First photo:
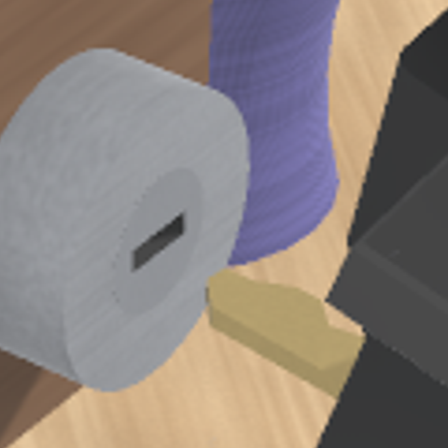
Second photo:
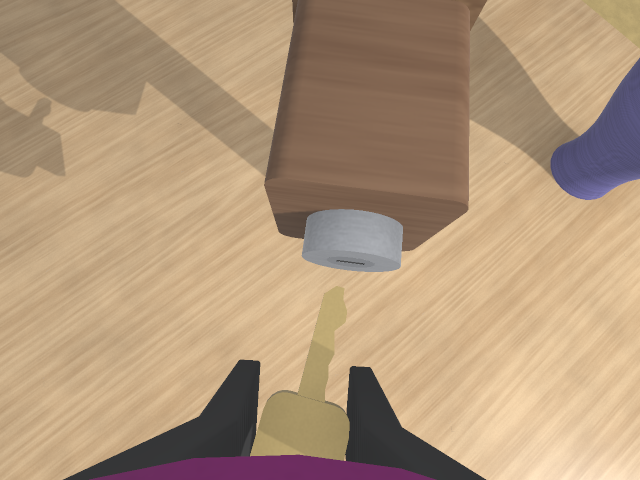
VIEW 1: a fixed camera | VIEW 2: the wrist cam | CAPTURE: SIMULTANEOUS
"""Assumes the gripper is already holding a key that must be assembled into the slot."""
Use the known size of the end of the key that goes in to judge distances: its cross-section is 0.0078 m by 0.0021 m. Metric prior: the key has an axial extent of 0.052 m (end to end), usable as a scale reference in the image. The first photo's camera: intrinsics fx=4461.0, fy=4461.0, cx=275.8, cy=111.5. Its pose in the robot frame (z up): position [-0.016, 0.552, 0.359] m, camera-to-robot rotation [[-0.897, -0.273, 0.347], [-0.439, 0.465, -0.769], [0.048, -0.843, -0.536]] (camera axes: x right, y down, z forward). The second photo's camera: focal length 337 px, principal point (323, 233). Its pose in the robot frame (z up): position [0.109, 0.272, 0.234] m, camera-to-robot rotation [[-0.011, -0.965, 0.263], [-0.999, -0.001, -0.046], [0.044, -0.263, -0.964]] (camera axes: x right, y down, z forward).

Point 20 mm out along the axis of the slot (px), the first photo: (349, 321)
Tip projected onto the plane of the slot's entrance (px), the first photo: (144, 253)
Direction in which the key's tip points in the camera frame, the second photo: [0.26, -0.93, 0.25]
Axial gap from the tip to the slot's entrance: 7.5 mm
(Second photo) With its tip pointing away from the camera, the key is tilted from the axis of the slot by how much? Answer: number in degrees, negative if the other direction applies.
0
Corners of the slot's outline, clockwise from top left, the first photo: (132, 250), (185, 209), (184, 232), (131, 273)
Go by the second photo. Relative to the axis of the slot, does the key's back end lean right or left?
Left
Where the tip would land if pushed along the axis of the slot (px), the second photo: (342, 261)
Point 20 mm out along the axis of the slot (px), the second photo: (343, 334)
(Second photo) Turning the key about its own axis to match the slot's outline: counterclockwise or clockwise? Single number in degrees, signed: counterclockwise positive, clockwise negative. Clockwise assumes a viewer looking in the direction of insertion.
0
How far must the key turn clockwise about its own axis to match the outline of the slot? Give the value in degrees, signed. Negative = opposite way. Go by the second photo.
0
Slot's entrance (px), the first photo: (158, 241)
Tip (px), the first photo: (215, 283)
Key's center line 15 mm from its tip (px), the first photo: (345, 357)
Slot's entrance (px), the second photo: (350, 262)
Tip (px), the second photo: (340, 287)
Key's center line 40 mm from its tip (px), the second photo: (300, 441)
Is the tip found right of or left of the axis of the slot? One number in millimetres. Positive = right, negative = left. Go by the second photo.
-2.2
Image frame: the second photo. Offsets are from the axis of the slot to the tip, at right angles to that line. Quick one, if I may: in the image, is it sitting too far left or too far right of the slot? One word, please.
left
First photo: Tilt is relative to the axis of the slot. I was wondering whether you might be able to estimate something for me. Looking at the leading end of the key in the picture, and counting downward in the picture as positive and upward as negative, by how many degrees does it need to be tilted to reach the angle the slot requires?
+6°
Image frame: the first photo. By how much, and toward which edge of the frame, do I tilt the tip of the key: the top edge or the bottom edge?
6° toward the bottom edge
